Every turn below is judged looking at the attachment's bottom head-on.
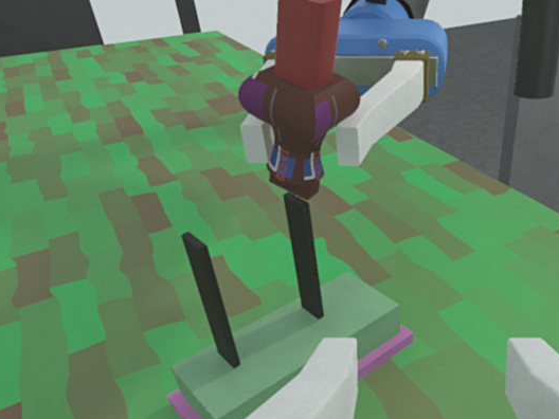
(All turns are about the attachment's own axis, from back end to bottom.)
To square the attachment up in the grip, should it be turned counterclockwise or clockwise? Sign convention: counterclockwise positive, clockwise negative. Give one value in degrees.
-20
